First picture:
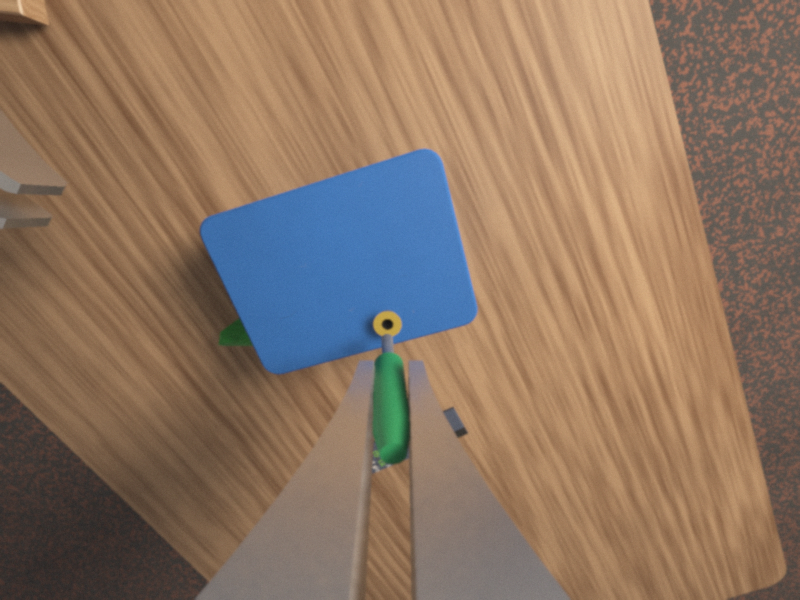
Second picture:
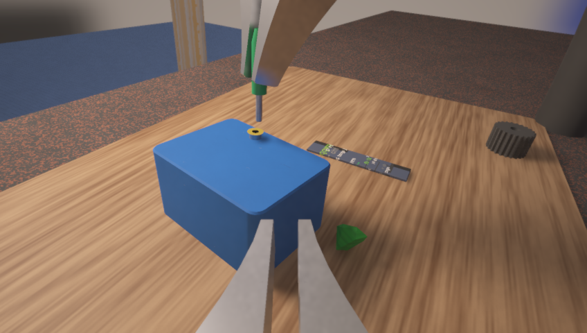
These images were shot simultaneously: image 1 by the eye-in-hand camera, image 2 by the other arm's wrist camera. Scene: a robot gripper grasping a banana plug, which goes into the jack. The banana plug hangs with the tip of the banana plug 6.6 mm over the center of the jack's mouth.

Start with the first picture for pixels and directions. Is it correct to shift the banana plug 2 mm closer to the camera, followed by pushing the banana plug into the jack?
No. Swing the banana plug's tail end 3 degrees left, pivoting on its tip. Then make that move, and push it straight in.
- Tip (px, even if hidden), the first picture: (387, 338)
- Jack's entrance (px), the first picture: (387, 324)
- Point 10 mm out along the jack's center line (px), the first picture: (386, 336)
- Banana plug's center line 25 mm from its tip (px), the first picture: (389, 378)
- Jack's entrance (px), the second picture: (255, 131)
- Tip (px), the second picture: (258, 121)
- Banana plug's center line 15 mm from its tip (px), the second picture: (259, 98)
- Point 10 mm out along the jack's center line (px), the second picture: (255, 117)
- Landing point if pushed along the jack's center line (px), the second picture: (258, 130)
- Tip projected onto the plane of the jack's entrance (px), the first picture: (387, 330)

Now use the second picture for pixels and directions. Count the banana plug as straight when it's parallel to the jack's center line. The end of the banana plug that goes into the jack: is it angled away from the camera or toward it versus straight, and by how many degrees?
Toward the camera, 4°
